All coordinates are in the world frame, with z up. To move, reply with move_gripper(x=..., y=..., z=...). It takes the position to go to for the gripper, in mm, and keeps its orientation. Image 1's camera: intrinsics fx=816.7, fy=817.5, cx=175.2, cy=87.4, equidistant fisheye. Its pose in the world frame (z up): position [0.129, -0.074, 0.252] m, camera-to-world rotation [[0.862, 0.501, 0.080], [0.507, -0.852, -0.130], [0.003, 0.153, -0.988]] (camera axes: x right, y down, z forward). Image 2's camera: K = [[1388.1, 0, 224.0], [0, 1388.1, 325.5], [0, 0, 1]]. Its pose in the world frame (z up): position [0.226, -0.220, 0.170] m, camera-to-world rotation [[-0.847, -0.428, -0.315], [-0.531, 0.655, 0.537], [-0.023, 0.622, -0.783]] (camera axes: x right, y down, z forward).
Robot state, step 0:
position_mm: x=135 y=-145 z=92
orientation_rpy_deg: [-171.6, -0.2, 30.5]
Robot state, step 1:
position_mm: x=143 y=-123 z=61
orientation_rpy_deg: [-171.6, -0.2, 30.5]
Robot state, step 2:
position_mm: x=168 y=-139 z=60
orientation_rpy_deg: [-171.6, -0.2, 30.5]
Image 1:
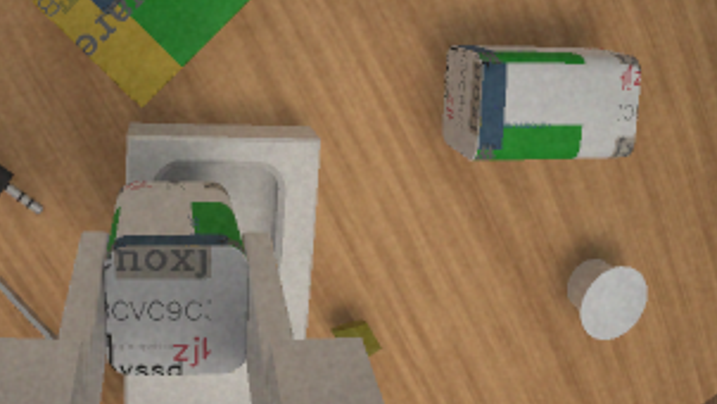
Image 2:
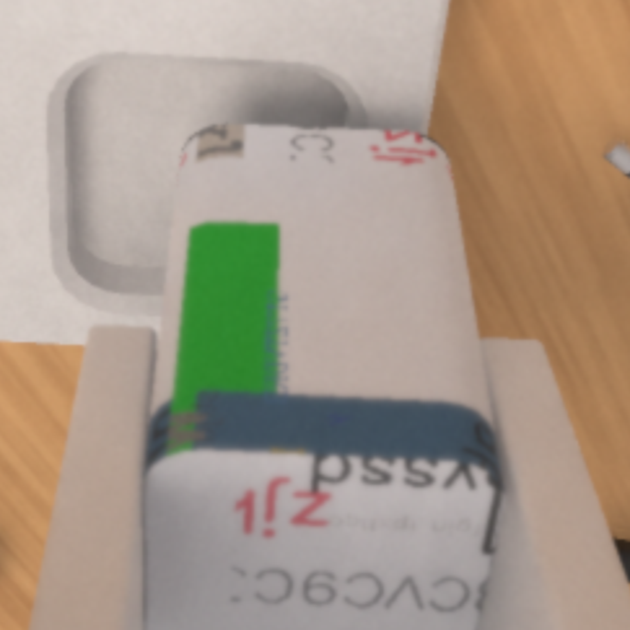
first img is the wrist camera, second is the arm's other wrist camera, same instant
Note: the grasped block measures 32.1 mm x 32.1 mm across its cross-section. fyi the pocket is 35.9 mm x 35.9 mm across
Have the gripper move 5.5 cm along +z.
move_gripper(x=168, y=-139, z=115)

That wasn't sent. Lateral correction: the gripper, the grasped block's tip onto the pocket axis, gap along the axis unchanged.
move_gripper(x=179, y=-132, z=60)

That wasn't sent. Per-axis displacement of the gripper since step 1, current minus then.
x=25 y=-16 z=-1
